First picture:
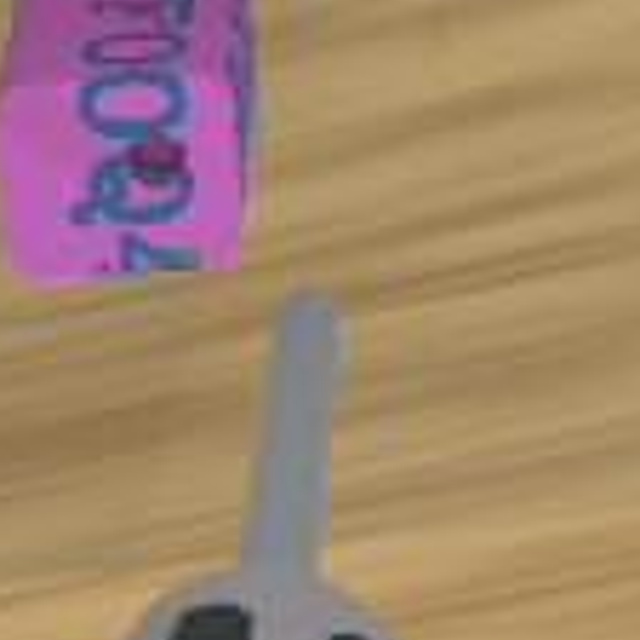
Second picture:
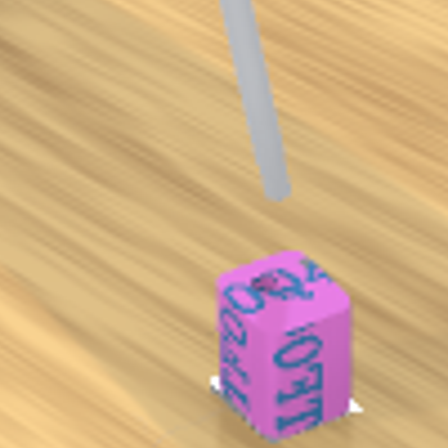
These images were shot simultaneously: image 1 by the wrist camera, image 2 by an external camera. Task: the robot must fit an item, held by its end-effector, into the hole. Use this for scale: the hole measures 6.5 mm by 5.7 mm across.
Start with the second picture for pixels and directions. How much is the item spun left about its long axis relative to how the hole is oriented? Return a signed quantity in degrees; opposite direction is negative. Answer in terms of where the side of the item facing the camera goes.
-5

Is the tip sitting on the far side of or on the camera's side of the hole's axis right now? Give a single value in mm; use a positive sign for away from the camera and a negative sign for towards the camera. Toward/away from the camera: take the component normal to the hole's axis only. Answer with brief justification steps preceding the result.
The second picture: tip at (278, 192), hole at (265, 283)
The first picture: tip at (309, 312), hole at (157, 160)
Let g be the gap along the axis, d the offset away from the second picture's camera, and s the offset to the right in the second picture
s ≈ 3.2 mm
In the second picture it looks 18.9 mm out along the axis: 0.8 g + 0.6 d = 18.9
In the first picture it looks 16.7 mm across the axis (right is positive): 0.95 d - 0.31 s = 16.7
Solving: g = 9.7 mm, d = 18.6 mm
=> 18.6

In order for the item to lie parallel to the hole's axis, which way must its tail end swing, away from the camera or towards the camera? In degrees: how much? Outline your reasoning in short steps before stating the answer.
If it were straight, the item would be seen about 55° from end-on
It's seen about 49° from end-on
Its tail end leans 55 - 49 = 6° towards the camera, so its tip points away from the camera
=> Away, 6°
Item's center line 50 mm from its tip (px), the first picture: (279, 544)
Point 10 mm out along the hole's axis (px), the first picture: (149, 210)
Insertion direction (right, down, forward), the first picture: [0.13, -0.64, 0.76]
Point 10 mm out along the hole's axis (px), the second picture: (264, 244)
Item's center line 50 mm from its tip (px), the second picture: (237, 8)
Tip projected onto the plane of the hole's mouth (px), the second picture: (279, 231)
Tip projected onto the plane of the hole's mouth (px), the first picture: (310, 260)

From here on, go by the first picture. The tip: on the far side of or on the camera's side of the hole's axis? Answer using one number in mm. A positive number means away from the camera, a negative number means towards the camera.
10.0

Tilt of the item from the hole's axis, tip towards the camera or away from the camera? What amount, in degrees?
Away, 11°
